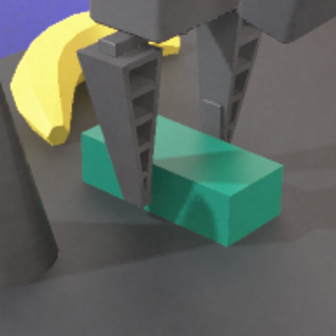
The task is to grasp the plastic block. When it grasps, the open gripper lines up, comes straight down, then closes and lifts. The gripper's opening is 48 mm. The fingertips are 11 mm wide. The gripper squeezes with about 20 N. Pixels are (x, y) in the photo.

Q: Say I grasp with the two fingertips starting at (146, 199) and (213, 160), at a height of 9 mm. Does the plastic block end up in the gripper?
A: Yes.
